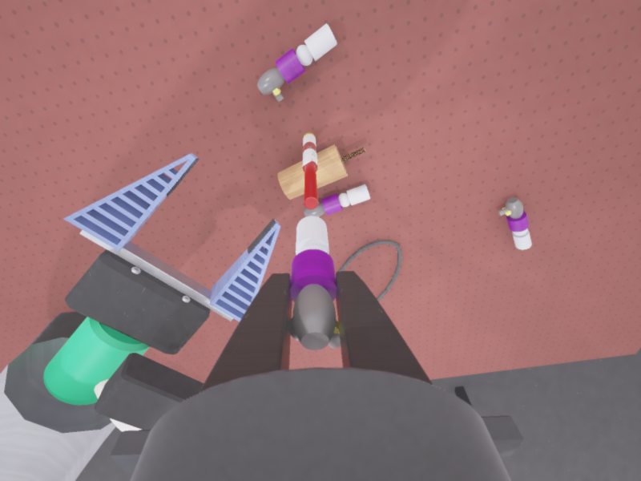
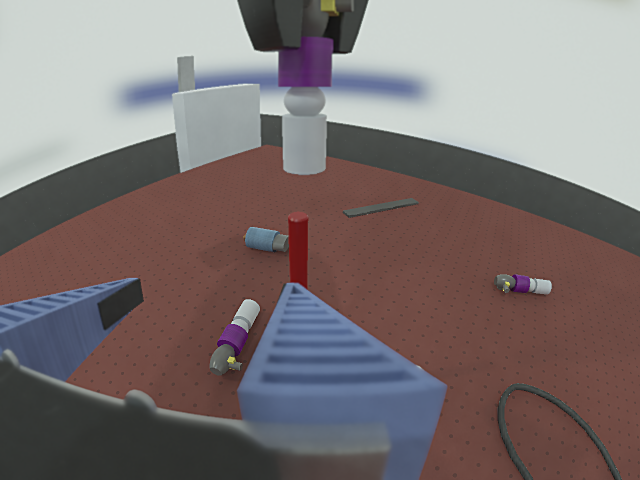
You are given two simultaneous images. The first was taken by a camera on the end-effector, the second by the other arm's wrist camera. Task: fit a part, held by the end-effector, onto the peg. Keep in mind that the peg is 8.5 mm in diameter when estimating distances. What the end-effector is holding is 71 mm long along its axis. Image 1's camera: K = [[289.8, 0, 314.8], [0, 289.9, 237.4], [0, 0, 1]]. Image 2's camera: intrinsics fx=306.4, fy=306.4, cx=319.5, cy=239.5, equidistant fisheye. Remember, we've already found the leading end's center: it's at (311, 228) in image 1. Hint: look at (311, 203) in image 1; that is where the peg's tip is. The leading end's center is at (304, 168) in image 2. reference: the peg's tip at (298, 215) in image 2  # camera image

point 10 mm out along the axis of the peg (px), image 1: (311, 212)
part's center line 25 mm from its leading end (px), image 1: (312, 257)
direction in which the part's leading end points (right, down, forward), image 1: [-0.02, -0.56, 0.83]
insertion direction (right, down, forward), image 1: [-0.02, -0.57, 0.82]
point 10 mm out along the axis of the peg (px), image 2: (298, 193)
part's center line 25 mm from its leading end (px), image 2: (304, 103)
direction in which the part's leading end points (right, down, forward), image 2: [-0.02, 0.86, 0.51]
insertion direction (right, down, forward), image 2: [-0.03, 0.85, 0.52]
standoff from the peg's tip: 22 mm
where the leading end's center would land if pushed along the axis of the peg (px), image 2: (303, 218)
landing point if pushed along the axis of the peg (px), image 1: (311, 209)
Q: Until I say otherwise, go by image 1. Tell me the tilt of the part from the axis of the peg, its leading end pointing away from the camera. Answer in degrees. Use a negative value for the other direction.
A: 1
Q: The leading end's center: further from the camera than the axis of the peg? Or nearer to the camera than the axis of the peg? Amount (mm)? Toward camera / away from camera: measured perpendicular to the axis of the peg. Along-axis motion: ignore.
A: 4 mm further
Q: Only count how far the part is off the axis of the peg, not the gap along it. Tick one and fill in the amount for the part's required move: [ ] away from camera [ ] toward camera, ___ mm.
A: Toward camera, 4 mm
